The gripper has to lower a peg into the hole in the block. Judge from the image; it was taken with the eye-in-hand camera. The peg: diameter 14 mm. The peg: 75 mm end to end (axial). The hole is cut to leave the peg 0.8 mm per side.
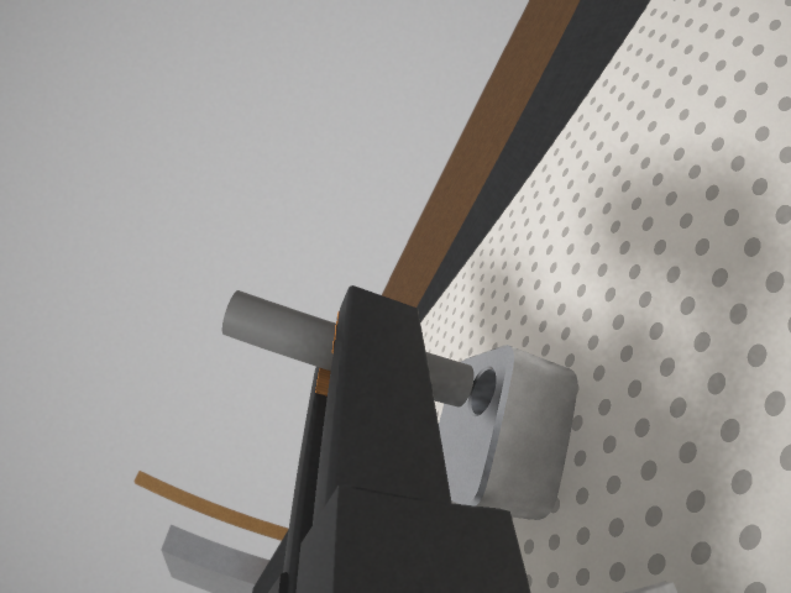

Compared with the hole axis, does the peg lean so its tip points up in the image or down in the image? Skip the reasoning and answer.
up
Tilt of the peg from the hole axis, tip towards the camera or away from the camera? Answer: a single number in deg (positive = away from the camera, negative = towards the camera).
-1
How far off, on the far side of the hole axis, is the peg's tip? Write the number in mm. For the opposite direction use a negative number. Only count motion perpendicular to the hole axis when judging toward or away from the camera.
-0.2
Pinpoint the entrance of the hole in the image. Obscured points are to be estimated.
(481, 391)
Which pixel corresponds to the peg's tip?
(463, 385)
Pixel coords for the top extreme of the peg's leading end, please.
(469, 364)
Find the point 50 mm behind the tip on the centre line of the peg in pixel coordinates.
(309, 339)
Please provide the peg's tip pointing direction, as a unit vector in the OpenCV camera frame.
[0.94, 0.32, 0.16]
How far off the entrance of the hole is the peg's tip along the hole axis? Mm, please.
6.8 mm
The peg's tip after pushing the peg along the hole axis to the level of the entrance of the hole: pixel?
(481, 391)
